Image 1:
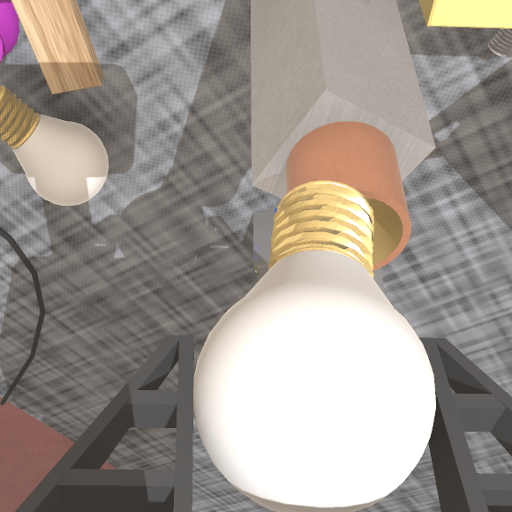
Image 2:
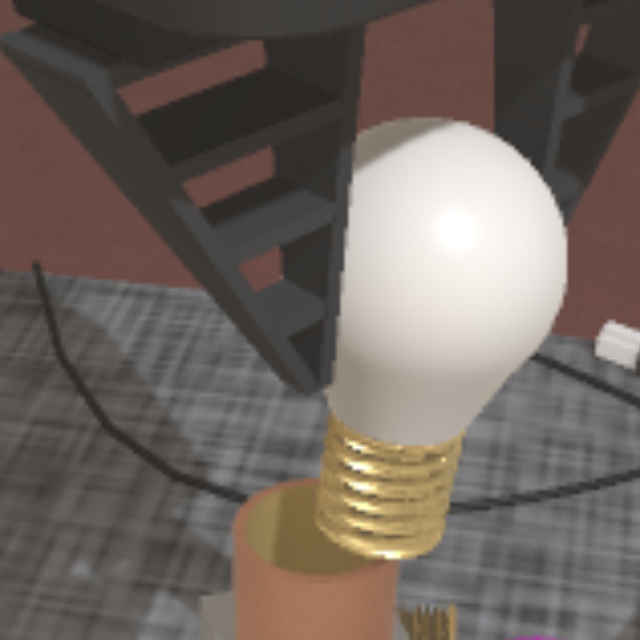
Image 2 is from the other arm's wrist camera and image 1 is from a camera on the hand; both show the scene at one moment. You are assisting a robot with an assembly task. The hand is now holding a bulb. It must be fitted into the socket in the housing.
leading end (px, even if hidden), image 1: [323, 216]
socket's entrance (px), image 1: [349, 235]
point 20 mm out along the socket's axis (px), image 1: [360, 323]
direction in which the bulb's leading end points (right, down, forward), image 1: [0.17, -0.75, 0.64]
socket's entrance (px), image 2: [317, 528]
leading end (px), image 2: [378, 524]
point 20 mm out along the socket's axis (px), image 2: [322, 397]
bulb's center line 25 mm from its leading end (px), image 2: [408, 351]
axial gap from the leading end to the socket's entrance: 1 mm
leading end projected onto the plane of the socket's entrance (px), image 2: [378, 531]
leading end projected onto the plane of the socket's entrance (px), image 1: [323, 211]
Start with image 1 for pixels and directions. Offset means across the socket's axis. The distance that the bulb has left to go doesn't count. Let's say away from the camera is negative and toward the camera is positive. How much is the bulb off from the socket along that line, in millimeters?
+7 mm
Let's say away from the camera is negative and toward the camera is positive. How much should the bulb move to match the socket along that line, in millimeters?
-7 mm
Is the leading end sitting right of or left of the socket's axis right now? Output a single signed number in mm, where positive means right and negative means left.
-4
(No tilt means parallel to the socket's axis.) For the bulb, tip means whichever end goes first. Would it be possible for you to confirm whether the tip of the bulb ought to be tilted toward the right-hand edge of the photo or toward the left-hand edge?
It ought to be tilted toward the left-hand edge.
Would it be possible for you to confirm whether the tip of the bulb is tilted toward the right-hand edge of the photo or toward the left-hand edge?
It is tilted toward the right-hand edge.
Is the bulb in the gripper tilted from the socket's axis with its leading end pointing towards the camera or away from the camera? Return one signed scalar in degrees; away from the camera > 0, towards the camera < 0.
2
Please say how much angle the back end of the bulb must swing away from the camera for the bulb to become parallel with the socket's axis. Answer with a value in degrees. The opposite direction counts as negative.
2
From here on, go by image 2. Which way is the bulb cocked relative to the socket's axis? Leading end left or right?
left
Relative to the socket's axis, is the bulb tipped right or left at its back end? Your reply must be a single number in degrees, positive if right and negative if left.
5
